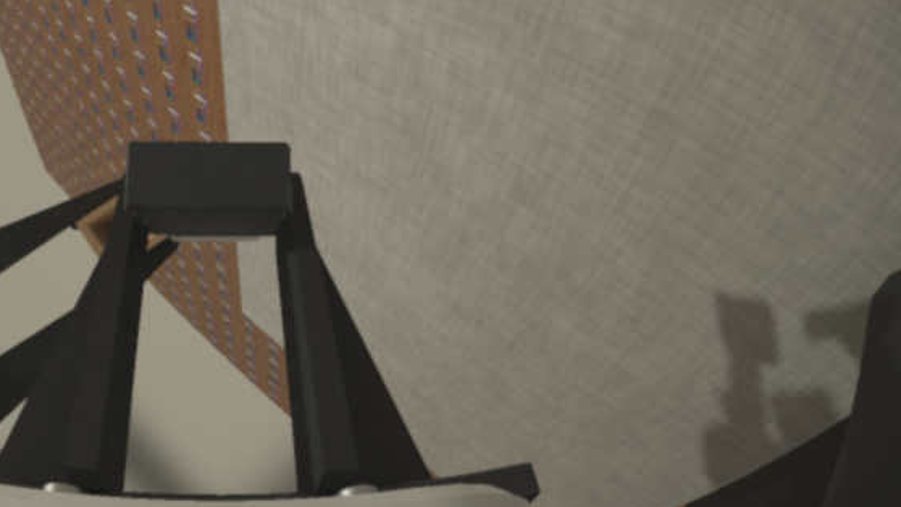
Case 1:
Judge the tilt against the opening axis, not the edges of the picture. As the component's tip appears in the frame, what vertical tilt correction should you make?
Tip tilted up
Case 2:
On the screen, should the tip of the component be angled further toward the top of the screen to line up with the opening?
Yes
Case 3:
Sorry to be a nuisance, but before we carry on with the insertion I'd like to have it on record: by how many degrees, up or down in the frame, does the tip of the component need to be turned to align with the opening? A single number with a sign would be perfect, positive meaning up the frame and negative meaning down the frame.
+7.9°
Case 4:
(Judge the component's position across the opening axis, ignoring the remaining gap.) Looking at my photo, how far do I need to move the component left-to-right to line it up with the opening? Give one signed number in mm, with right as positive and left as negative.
-23.3 mm
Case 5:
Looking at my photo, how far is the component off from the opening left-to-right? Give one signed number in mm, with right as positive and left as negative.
+23.3 mm
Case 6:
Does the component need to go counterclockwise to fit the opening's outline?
Yes
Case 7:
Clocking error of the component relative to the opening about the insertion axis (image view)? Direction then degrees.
CW 35.4 deg
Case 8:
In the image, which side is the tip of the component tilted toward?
Right
